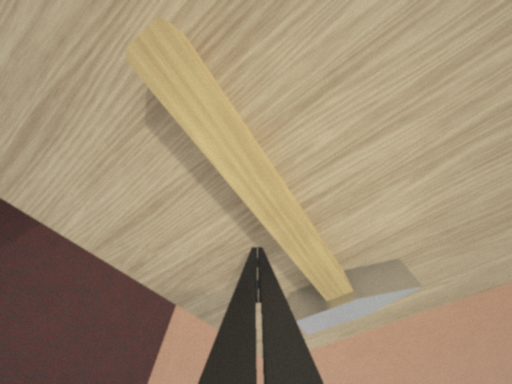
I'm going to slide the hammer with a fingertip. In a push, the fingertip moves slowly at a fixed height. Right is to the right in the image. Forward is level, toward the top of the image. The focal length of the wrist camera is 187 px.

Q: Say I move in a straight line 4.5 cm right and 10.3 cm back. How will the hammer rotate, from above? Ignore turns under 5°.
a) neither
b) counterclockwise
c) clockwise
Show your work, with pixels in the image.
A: The push goes from [257, 249] to [299, 319].
In the image, it goes mostly down.
The center of mass is at [333, 289].
The push's line passes left of the center of mass.
Pushing down, left of the center of mass, turns it counterclockwise.
Answer: b
